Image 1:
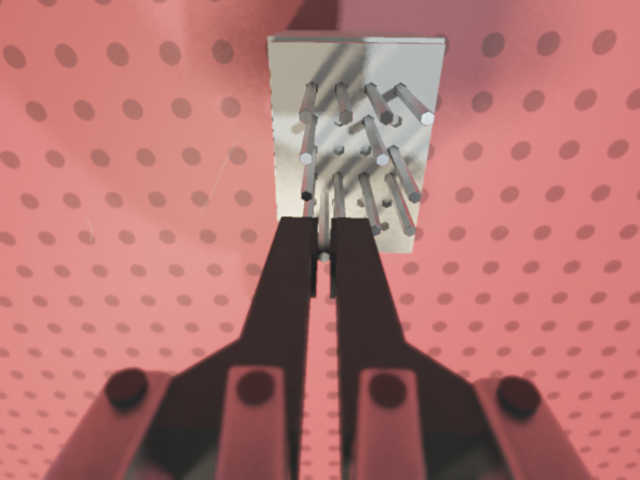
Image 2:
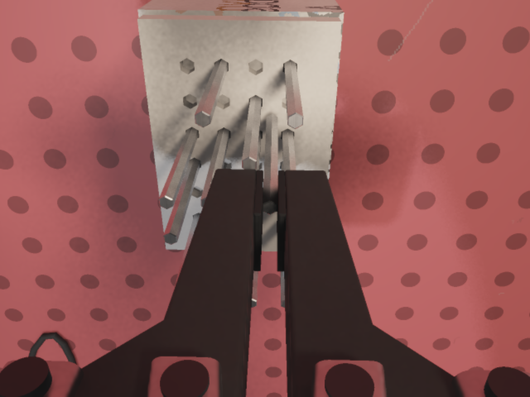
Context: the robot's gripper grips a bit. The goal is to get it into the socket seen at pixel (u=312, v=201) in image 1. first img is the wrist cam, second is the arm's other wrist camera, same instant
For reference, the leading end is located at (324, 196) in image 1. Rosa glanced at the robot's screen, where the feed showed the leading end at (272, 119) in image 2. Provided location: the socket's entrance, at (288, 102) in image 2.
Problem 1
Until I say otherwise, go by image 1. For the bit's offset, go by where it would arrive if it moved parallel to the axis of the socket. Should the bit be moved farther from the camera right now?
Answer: Yes
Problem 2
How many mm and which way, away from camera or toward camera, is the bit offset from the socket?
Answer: 3.5 mm toward the camera.
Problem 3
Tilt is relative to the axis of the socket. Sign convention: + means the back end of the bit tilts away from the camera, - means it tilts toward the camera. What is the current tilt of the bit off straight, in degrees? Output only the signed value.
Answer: -3.0
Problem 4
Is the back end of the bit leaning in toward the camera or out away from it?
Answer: toward
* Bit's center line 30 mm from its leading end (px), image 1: (324, 241)
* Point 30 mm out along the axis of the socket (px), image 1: (307, 251)
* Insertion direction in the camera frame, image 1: [0.02, -0.52, 0.86]
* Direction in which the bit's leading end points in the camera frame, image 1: [0.01, -0.47, 0.88]
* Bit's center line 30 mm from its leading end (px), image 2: (270, 184)
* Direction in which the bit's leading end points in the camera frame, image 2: [0.02, -0.56, 0.83]
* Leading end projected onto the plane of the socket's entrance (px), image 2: (272, 115)
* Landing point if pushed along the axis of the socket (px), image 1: (324, 192)
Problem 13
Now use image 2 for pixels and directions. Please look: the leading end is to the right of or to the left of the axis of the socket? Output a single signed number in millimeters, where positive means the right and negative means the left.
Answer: -4.2
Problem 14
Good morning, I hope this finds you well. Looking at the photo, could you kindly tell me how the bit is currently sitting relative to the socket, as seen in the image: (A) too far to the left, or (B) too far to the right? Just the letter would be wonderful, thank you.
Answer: A
